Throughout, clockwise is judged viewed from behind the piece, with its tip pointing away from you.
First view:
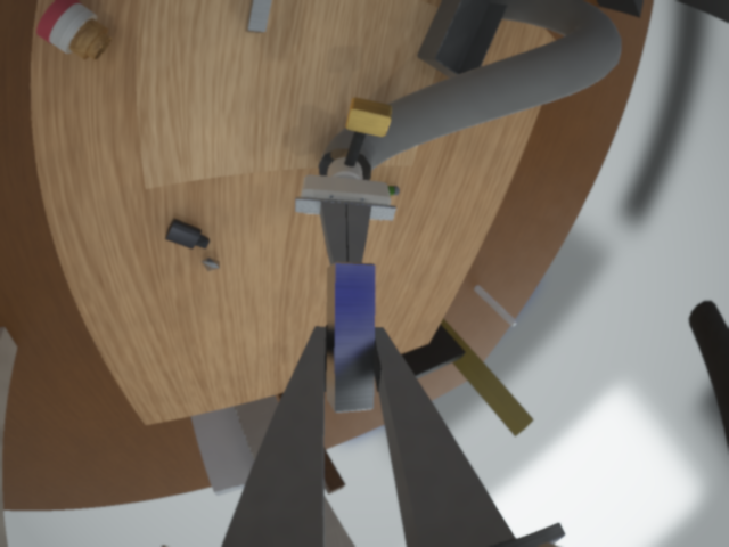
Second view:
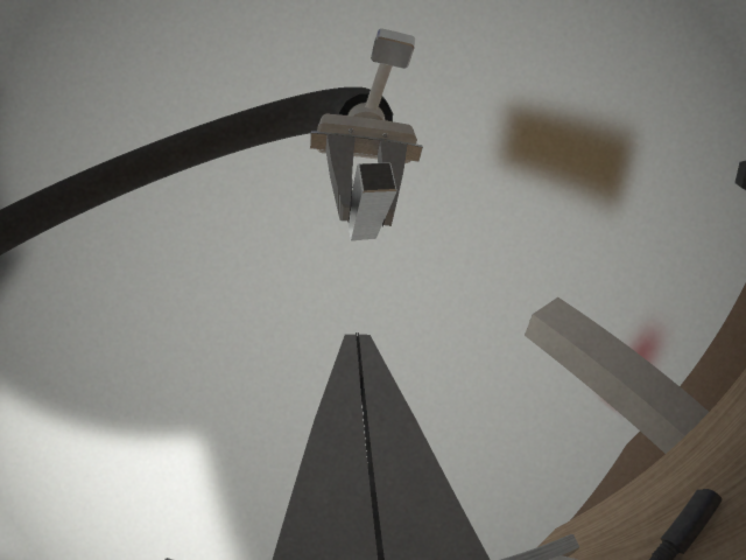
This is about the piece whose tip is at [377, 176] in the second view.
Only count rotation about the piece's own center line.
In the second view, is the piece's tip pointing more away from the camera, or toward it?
toward
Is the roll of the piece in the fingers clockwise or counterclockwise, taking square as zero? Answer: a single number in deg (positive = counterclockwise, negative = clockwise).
-12
